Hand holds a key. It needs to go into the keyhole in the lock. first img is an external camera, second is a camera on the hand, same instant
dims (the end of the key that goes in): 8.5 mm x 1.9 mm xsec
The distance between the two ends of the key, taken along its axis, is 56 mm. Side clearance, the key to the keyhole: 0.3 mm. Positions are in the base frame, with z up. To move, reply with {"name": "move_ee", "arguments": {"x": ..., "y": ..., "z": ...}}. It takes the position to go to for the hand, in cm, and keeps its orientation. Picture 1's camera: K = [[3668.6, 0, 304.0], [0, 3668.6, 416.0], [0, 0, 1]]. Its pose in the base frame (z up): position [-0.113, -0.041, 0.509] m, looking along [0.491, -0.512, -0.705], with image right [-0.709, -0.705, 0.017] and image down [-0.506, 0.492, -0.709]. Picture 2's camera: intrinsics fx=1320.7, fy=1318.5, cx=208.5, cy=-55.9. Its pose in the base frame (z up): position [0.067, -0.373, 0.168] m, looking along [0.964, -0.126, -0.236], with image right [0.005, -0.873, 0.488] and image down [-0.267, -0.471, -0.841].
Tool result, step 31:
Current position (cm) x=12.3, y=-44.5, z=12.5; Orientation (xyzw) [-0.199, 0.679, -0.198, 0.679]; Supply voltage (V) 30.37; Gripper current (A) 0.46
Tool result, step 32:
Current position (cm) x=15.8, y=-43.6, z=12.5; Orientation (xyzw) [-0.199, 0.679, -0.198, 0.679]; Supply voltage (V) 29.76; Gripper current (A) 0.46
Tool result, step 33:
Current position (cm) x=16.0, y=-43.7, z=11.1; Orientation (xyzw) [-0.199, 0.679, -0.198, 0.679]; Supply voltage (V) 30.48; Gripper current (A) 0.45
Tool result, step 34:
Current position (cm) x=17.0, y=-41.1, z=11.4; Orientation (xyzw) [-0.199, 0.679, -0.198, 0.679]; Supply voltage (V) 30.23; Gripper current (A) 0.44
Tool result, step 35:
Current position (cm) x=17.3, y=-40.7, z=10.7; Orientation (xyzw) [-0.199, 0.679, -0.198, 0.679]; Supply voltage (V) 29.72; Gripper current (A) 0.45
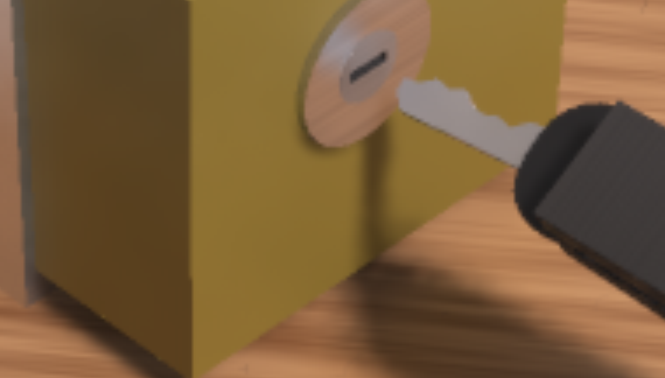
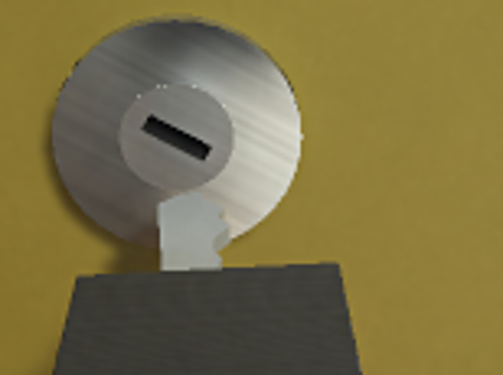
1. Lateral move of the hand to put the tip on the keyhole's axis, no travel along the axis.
{"name": "move_ee", "arguments": {"x": 17.3, "y": -40.2, "z": 11.2}}
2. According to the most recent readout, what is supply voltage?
29.72 V
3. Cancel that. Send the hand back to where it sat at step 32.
{"name": "move_ee", "arguments": {"x": 15.8, "y": -43.6, "z": 12.5}}
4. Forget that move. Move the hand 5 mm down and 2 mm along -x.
{"name": "move_ee", "arguments": {"x": 17.1, "y": -40.7, "z": 10.2}}
